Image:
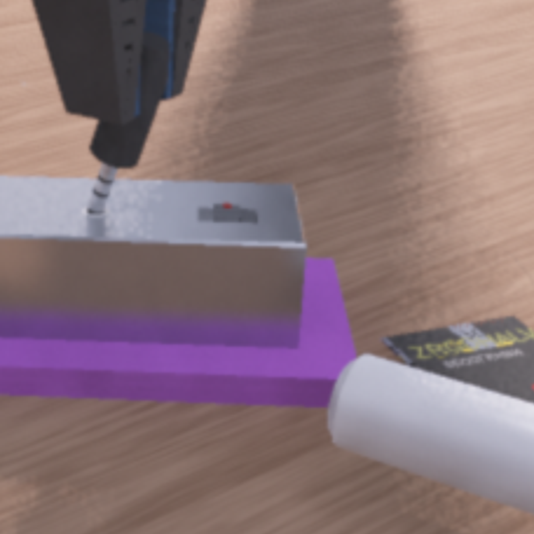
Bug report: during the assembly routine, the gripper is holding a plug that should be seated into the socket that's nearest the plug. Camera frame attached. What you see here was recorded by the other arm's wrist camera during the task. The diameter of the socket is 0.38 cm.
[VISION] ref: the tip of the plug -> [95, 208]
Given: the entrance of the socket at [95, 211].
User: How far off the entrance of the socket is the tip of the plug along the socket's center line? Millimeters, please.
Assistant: 1 mm

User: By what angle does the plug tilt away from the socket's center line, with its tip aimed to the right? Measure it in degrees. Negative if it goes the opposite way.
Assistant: -16

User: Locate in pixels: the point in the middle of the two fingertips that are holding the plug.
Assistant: [125, 103]

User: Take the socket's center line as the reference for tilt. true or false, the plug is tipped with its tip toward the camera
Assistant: false

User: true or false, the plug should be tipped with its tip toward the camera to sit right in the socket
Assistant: true

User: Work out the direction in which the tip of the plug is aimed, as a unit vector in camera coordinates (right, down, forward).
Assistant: [-0.28, 0.78, 0.56]

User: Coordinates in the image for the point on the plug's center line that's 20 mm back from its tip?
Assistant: [122, 129]

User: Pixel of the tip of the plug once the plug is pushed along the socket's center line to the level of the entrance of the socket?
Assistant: [95, 211]

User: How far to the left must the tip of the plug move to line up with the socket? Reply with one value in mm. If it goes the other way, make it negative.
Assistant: 0

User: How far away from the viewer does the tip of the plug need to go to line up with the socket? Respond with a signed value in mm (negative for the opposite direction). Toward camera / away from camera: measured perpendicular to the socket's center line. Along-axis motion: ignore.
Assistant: 0
